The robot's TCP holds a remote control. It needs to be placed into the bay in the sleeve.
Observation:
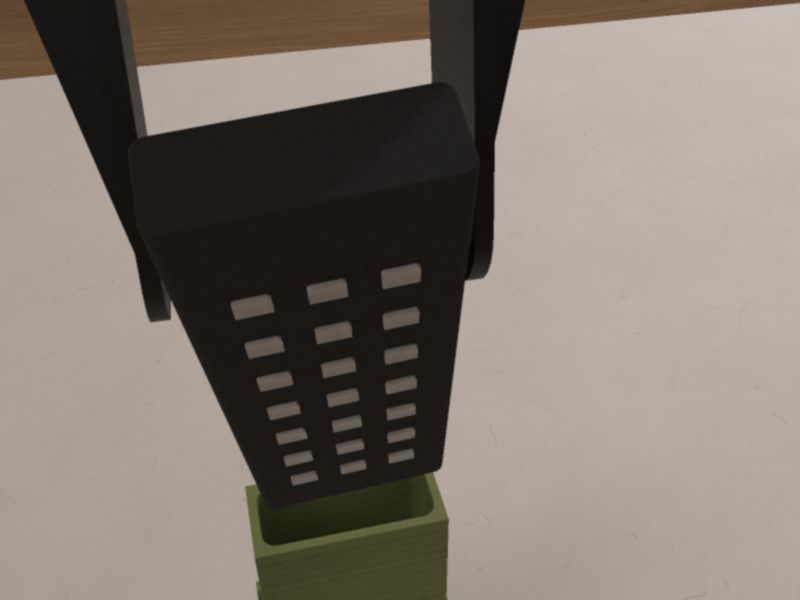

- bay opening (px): (344, 502)
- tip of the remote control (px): (349, 459)
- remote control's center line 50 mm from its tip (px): (335, 365)
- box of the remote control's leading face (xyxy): [255, 410, 444, 511]
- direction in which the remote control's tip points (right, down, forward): [0.00, 0.47, 0.88]
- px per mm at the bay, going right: 4.1
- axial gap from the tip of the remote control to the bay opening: 27 mm
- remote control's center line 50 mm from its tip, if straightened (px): (335, 277)
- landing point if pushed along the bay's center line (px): (355, 536)
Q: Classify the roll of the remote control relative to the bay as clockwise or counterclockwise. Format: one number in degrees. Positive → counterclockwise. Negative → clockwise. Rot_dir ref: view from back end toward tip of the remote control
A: 0
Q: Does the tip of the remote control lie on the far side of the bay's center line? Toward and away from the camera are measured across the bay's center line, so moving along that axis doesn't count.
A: no
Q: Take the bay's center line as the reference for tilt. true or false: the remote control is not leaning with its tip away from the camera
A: false
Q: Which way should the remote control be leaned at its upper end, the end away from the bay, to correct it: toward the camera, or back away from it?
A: Back away from it
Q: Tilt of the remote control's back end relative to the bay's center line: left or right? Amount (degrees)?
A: left, 2°
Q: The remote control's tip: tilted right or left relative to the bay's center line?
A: right
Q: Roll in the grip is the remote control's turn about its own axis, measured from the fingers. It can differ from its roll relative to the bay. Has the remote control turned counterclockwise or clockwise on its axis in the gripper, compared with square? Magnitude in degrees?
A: counterclockwise, 2°
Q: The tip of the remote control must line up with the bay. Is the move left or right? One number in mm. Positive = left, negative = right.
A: 2
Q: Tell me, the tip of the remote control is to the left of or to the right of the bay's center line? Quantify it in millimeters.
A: right, 2 mm
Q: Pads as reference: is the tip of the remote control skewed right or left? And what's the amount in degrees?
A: right, 6°
